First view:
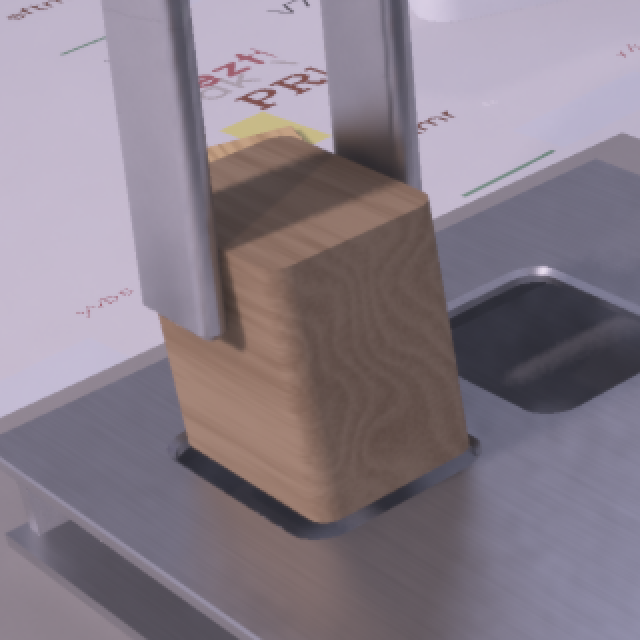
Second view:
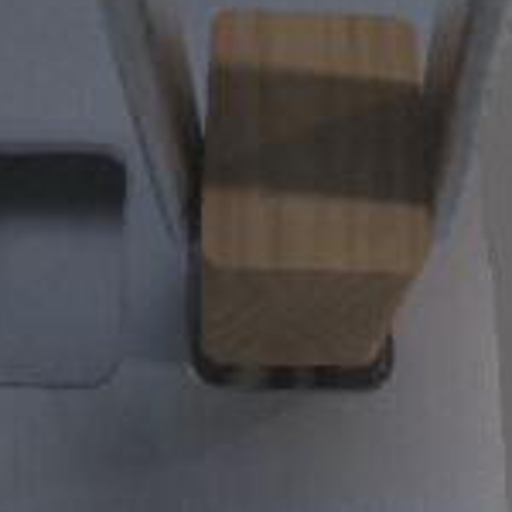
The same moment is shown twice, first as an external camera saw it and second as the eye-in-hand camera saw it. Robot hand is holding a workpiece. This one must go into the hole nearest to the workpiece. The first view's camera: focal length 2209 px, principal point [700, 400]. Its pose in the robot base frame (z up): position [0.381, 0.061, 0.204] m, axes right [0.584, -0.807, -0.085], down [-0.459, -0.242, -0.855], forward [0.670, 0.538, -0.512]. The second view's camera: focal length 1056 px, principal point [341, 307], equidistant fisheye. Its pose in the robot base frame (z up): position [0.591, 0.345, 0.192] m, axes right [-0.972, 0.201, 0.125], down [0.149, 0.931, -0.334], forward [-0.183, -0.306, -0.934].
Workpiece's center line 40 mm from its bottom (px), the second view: [314, 133]
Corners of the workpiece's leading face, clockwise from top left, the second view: [206, 147], [371, 153], [378, 366], [200, 363]
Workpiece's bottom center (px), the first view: [327, 441]
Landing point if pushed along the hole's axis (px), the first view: [329, 451]
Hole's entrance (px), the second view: [289, 264]
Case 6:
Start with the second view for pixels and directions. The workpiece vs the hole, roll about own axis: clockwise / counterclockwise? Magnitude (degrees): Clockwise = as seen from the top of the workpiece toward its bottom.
0.0 deg
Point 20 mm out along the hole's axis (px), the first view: [299, 332]
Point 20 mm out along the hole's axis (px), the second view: [300, 213]
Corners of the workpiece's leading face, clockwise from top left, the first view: [179, 438], [330, 365], [478, 445], [324, 528]
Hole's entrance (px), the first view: [323, 448]
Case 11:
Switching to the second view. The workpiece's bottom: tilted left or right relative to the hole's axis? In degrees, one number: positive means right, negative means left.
0.0
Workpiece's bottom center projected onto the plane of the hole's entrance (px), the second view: [288, 256]
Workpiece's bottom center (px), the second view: [289, 253]
